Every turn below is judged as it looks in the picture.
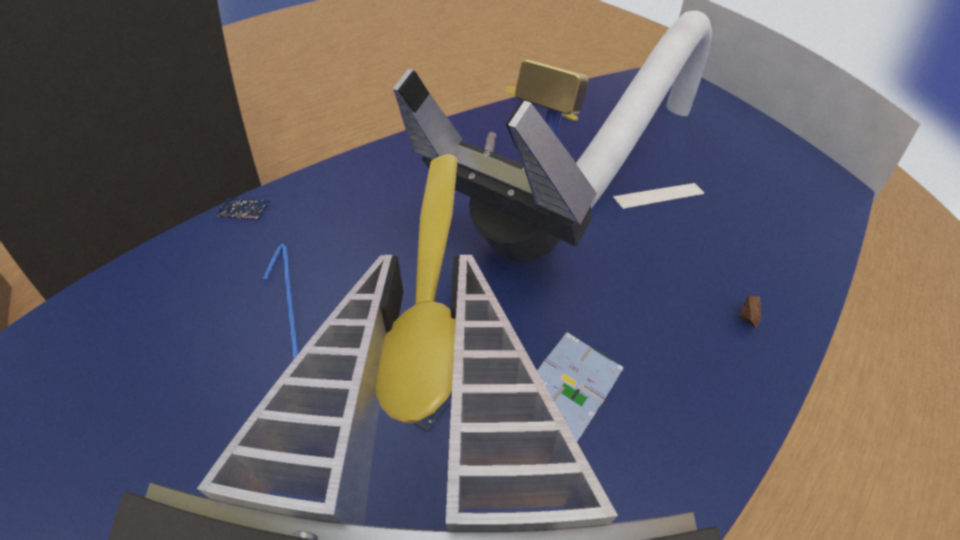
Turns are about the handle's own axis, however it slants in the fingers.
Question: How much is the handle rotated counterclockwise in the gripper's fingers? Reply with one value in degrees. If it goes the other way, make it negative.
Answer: 18
